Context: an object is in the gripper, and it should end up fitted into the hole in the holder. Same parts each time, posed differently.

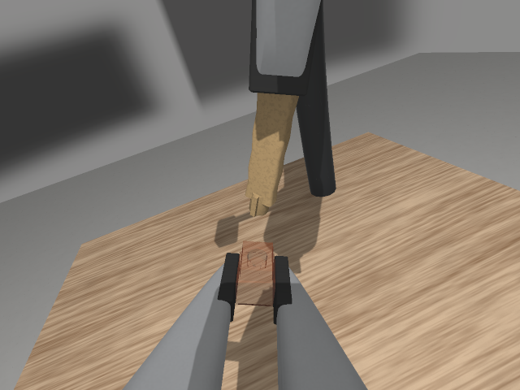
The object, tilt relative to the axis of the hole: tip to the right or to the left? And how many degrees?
4.3 deg left
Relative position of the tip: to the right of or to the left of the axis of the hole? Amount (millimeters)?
1 mm left
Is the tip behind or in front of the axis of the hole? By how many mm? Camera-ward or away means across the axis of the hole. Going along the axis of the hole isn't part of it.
1 mm behind
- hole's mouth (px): (257, 255)
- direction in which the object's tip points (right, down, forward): [-0.13, 0.78, 0.62]

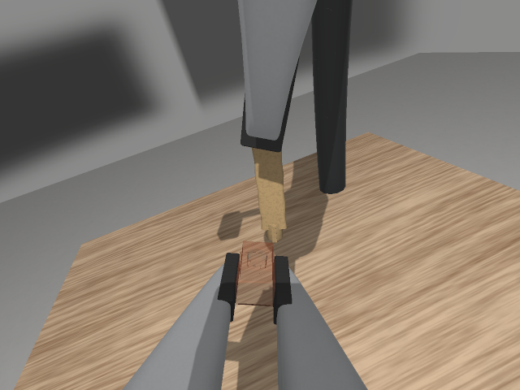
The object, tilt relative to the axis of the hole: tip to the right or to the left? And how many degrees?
9.1 deg right
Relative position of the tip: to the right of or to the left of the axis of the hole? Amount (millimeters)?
7 mm right
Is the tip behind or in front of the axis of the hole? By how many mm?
10 mm behind
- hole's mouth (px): (257, 255)
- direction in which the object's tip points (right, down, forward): [0.10, 0.85, 0.51]

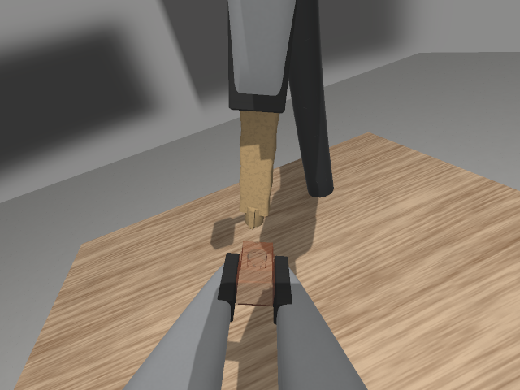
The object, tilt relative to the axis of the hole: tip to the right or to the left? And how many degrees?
0.2 deg left
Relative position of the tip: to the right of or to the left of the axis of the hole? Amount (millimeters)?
2 mm left
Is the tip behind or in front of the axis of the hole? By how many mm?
0 mm
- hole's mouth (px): (257, 255)
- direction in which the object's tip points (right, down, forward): [-0.06, 0.79, 0.61]

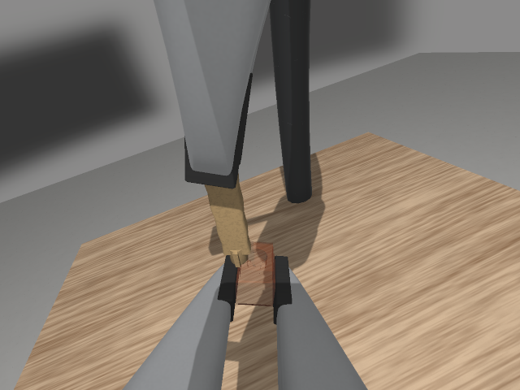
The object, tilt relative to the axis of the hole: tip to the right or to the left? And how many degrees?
8.0 deg right
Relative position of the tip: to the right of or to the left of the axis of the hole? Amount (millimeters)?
8 mm left
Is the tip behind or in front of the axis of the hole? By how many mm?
2 mm in front
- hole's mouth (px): (257, 255)
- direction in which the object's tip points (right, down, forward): [0.09, 0.76, 0.64]

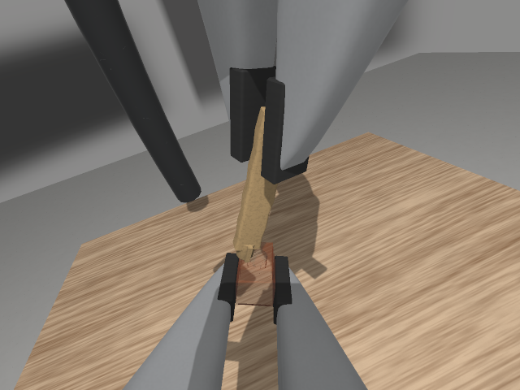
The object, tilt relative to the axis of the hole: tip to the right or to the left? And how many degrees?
8.1 deg left
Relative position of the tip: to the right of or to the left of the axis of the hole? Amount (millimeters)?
6 mm left
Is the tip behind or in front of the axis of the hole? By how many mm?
0 mm
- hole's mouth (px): (257, 255)
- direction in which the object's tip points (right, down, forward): [-0.19, 0.78, 0.59]

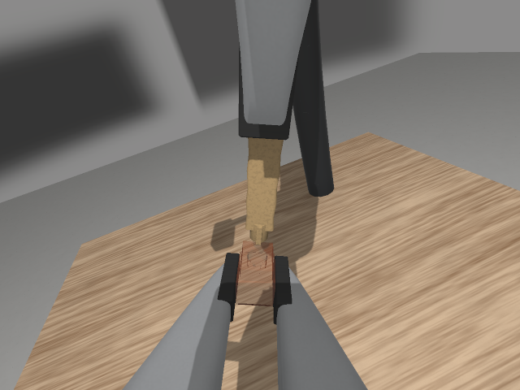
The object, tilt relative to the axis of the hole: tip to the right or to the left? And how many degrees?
0.0 deg
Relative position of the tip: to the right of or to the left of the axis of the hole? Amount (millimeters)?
0 mm
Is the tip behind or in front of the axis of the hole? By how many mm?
0 mm
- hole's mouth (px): (257, 255)
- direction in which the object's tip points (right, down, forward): [-0.05, 0.82, 0.57]

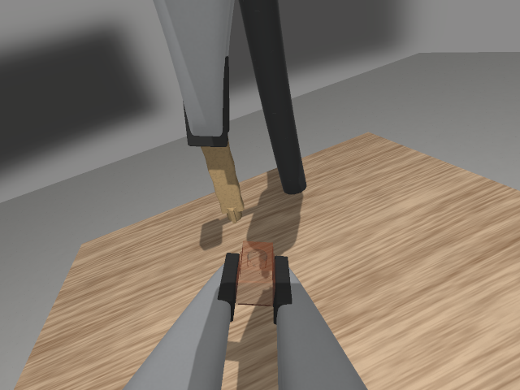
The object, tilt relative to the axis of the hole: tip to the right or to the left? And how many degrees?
10.6 deg right
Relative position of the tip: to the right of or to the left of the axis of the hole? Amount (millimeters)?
11 mm left
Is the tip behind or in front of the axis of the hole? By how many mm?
24 mm behind
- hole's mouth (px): (257, 255)
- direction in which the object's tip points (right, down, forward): [0.13, 0.74, 0.66]

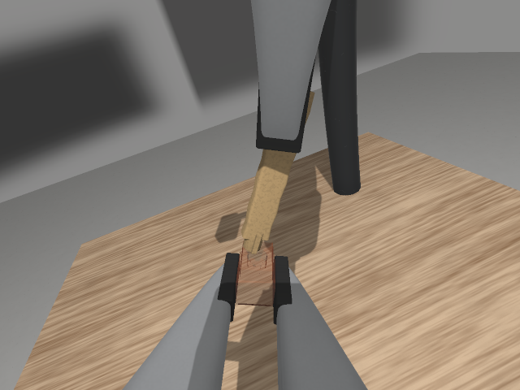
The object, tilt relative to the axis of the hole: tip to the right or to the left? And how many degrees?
10.8 deg left
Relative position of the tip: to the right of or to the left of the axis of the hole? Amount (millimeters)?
3 mm left
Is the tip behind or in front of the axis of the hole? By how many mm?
1 mm in front
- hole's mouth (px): (257, 255)
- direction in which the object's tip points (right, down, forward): [-0.24, 0.87, 0.42]
